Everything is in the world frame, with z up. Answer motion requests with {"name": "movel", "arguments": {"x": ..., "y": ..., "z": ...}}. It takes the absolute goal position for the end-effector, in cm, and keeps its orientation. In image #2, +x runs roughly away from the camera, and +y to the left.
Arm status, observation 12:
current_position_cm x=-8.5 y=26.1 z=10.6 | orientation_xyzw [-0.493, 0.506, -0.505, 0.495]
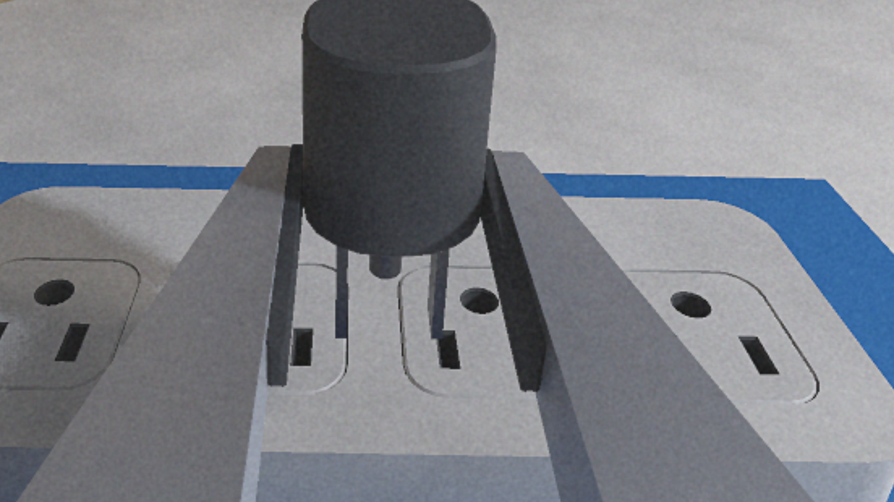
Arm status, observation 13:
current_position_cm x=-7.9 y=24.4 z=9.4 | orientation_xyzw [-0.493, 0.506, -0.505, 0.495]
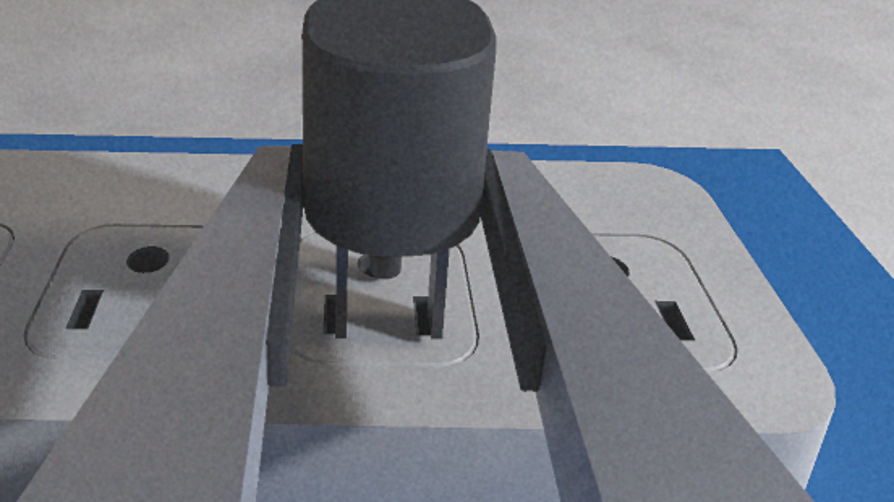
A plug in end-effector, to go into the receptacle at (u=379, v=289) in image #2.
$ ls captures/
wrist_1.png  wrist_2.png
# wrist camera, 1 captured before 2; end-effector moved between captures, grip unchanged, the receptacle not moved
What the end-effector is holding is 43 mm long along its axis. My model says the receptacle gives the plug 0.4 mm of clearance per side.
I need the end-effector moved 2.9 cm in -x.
{"name": "movel", "arguments": {"x": -10.8, "y": 24.4, "z": 9.4}}
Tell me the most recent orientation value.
[-0.493, 0.506, -0.505, 0.495]
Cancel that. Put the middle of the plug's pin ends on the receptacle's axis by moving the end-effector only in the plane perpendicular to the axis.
{"name": "movel", "arguments": {"x": -7.6, "y": 24.5, "z": 9.4}}
